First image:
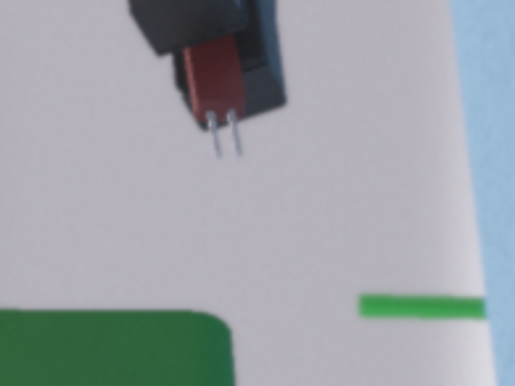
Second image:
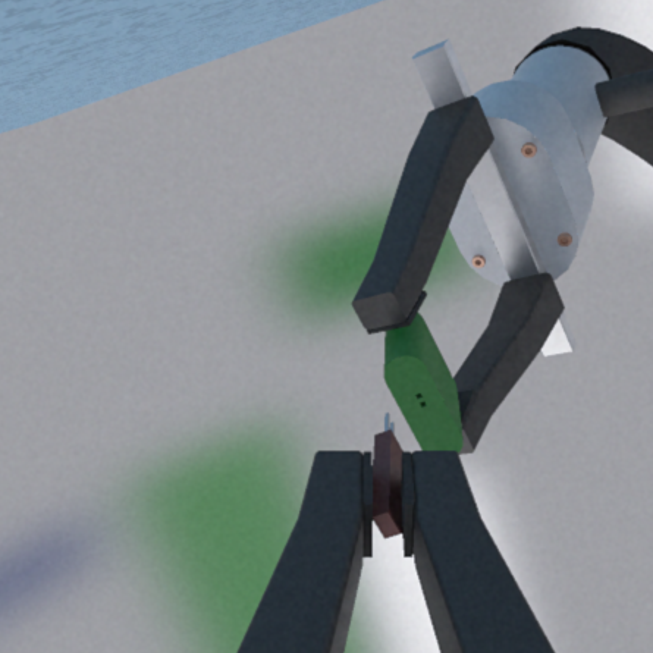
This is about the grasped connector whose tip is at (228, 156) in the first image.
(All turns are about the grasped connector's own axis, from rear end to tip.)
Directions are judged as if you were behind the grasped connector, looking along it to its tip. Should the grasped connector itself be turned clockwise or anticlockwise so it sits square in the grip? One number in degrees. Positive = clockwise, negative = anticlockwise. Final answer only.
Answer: 25.2
